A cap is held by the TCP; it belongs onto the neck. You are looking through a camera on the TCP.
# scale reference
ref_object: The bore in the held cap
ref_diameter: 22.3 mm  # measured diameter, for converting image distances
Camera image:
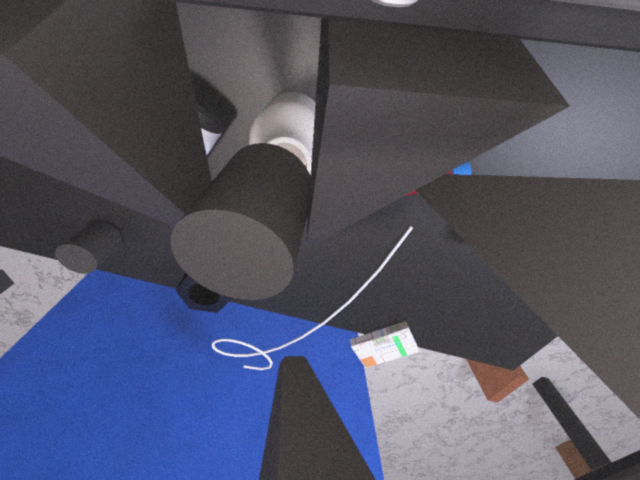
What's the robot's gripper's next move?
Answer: Tilt the cap's rear end 5.3 degrees to the right and 9.4 degrees nearer to the camera, pivoting on its leading end. Move the cap 3 mm to the right and 5 mm further from the camera. Then guide it straight on.
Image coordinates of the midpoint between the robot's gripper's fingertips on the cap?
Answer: (261, 226)
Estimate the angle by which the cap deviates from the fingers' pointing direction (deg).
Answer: 71.9 degrees
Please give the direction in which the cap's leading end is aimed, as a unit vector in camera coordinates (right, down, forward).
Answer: [0.11, -0.64, 0.76]
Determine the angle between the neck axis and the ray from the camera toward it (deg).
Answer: 18.5 degrees
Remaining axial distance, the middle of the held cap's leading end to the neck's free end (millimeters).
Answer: 35 mm
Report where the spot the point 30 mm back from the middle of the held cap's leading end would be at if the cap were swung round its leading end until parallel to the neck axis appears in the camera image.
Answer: (252, 243)
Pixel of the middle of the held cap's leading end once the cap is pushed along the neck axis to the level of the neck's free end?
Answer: (280, 151)
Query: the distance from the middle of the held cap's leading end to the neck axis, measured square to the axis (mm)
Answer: 6 mm
